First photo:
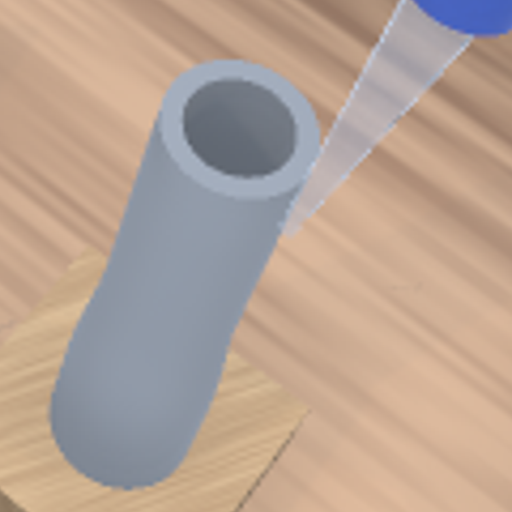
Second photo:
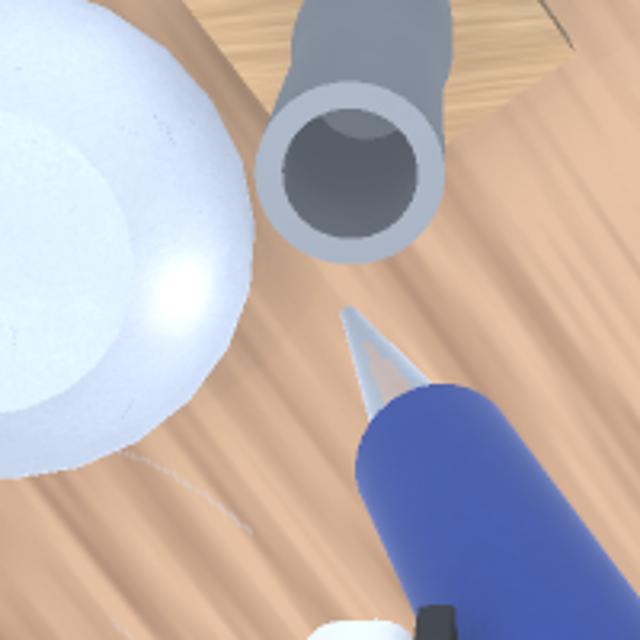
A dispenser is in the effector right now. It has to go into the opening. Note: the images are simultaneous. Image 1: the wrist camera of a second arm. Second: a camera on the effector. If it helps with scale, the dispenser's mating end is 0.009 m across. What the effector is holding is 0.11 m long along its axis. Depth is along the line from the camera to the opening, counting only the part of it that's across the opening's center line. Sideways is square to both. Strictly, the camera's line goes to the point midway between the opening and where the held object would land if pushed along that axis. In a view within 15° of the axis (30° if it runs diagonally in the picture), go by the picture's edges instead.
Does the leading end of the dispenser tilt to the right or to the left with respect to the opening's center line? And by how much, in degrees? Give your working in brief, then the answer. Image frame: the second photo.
Leading end at [349, 313]
50 mm back along its center line: [441, 470]
If it were straight, that would be at [322, 508]
The difference has a component of 112.1 px to the right
At about 11.9 px/mm, that's 112.1 / 11.9 = 9.4 mm
Its back end leans asin(9.4 / 50) = 11° that way, so its leading end points to the left
Final answer: left, 11 deg

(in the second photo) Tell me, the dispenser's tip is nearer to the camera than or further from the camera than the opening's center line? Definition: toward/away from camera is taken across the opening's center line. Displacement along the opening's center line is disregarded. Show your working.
The second photo: leading end at [349, 313], opening at [350, 174]
The first photo: leading end at [285, 231], opening at [239, 127]
Let g be the gap along the axis, d the offset away from the second photo's camera, and s the offset to the right in the second photo
s ≈ 2.2 mm
In the second photo it looks 15.2 mm out along the axis: 0.26 g + 0.97 d - 0.02 s = 15.2
In the first photo it looks -9.6 mm out along the axis: 0.55 g - 0.72 d + 0.43 s = -9.6
Solving: g = 1.0 mm, d = 15.4 mm
Final answer: further

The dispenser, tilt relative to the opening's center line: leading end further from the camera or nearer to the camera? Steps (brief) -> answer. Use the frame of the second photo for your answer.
Leading end at [349, 313]
50 mm back along its center line: [441, 470]
If it were straight, that would be at [322, 508]
The difference has a component of 47.8 px nearer to the camera
At about 11.06 px/mm, that's 47.8 / 11.06 = 4.3 mm
Its back end leans asin(4.3 / 50) = 5° that way, so its leading end points further from the camera
Final answer: further
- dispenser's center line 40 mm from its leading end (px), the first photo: [428, 30]
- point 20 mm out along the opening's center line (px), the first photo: [274, 43]
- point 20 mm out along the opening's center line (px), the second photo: [341, 225]
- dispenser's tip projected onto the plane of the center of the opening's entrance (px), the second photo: [349, 310]
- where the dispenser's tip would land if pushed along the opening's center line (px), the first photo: [283, 235]
